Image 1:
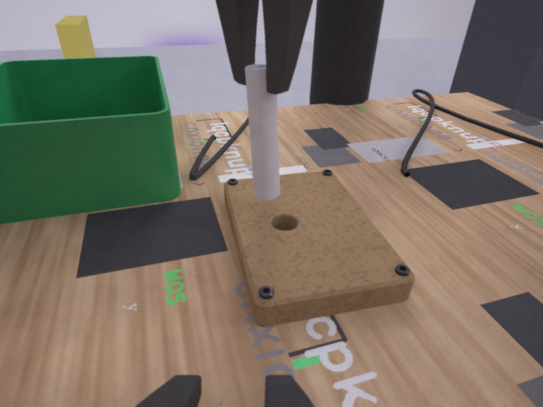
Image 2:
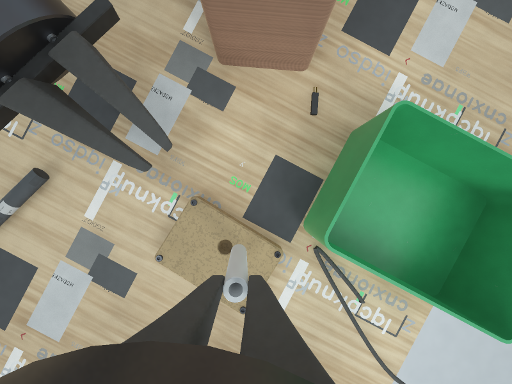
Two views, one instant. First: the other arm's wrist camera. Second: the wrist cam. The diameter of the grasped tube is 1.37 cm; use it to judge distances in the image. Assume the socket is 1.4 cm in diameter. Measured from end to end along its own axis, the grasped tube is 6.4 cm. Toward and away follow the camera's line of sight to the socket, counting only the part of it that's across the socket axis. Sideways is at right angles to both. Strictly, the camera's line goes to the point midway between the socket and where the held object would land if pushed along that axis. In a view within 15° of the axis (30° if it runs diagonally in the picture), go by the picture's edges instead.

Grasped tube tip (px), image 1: (267, 193)
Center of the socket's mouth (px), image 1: (284, 221)
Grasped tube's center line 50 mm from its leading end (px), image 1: (262, 97)
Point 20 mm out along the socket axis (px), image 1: (286, 188)
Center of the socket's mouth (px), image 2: (225, 247)
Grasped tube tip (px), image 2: (238, 251)
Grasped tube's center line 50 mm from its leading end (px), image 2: (236, 277)
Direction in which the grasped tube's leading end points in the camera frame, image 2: [-0.07, 0.02, 1.00]
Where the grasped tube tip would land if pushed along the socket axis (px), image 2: (239, 248)
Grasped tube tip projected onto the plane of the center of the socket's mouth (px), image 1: (266, 210)

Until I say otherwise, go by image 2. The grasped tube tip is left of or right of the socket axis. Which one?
Right

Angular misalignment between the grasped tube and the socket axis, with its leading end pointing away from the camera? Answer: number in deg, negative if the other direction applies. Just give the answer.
2

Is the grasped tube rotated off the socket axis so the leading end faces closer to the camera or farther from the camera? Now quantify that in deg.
Farther, 2°

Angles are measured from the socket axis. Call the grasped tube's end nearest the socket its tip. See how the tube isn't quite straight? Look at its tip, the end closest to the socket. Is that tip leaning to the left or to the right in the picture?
Left

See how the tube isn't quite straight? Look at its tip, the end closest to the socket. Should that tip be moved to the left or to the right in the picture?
Right

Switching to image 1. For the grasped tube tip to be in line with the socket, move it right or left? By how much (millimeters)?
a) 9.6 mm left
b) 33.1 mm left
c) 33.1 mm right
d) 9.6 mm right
d

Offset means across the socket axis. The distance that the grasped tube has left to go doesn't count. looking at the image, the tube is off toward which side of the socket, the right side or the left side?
the left side
